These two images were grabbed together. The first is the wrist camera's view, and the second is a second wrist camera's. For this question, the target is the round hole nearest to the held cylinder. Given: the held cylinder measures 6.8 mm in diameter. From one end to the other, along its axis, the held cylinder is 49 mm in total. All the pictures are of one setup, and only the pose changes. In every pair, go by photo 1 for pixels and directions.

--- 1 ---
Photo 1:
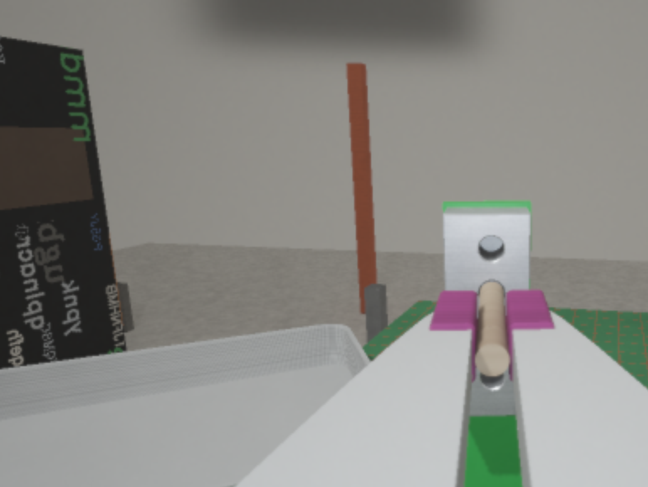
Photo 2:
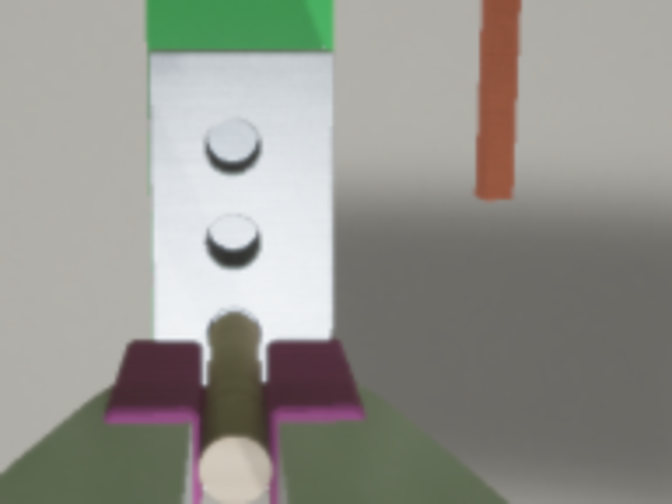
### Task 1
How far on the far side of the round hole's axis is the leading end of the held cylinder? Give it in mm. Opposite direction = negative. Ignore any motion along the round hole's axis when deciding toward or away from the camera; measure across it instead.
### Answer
0

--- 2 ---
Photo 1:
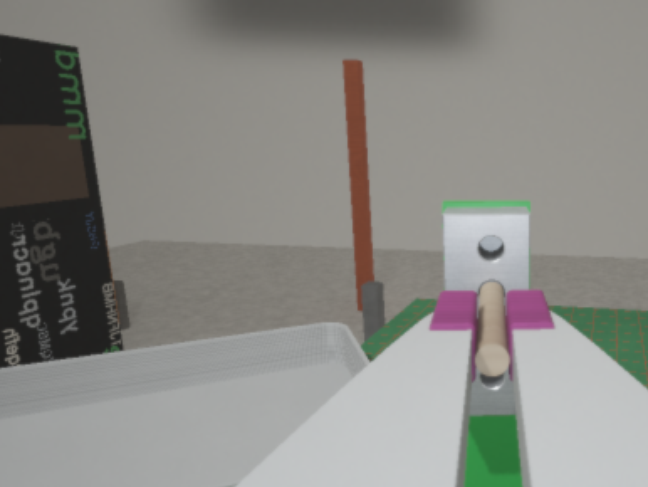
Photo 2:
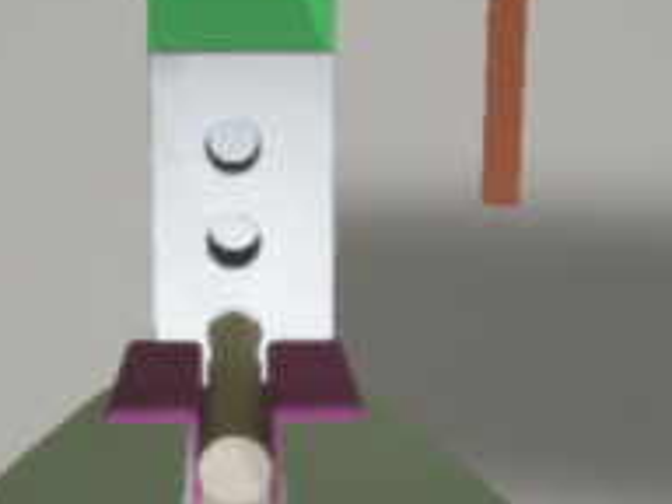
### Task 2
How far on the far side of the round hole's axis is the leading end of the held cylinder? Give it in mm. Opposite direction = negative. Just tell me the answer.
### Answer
0
